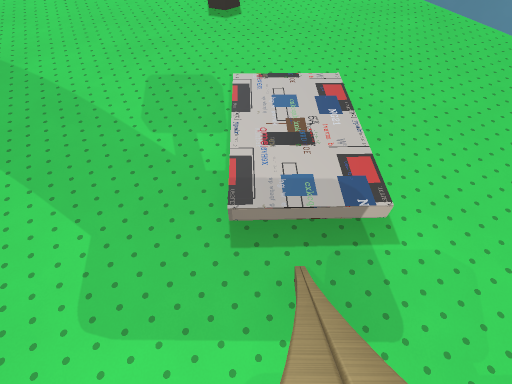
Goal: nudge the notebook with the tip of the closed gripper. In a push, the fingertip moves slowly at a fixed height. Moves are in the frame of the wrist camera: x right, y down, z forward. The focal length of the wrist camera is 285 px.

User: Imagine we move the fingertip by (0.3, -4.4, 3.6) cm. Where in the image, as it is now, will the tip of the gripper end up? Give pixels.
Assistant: (294, 180)

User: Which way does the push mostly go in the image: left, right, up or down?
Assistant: up

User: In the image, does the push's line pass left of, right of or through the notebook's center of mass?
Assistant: Through it

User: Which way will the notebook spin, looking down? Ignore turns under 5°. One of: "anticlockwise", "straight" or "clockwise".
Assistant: straight
